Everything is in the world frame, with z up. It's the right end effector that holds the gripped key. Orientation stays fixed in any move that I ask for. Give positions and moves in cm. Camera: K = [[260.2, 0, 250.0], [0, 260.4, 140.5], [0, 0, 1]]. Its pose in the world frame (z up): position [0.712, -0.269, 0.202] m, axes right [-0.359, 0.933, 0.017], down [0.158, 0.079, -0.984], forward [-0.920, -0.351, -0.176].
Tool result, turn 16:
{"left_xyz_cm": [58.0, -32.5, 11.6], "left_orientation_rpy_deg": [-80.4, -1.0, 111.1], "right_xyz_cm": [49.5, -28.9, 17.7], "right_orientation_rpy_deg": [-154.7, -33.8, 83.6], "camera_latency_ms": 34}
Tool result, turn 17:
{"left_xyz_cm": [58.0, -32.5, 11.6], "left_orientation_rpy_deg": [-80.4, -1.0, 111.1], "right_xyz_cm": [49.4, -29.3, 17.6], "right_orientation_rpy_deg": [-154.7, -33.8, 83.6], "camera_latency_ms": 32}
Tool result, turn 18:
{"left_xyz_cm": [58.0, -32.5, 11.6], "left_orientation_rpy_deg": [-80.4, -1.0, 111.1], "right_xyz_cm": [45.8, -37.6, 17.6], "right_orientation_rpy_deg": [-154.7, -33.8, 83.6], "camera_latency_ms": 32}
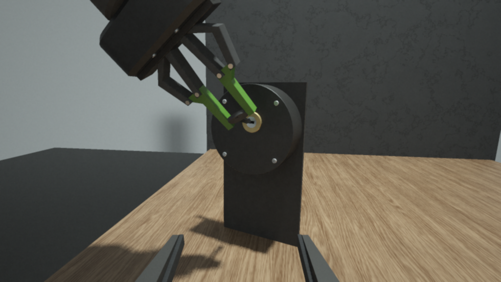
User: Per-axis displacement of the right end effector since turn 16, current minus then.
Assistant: [-3.7, -8.7, -0.1]
